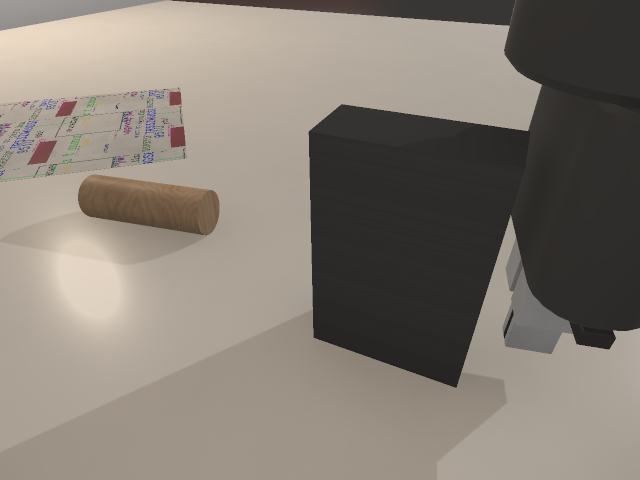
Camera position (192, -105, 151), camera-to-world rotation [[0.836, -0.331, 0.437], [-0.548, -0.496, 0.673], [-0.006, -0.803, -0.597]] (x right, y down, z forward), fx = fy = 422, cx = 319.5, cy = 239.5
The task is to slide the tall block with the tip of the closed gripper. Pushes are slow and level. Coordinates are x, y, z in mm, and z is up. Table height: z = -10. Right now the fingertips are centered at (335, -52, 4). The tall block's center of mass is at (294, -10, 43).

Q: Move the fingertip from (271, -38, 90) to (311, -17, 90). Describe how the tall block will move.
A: It starts to tip over.
